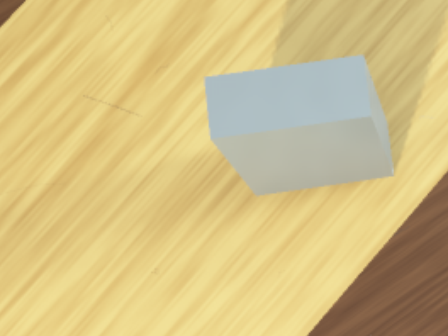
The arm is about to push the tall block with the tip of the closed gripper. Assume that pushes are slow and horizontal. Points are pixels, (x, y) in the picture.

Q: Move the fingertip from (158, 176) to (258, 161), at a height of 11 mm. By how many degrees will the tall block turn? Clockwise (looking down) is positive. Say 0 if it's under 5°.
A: 0
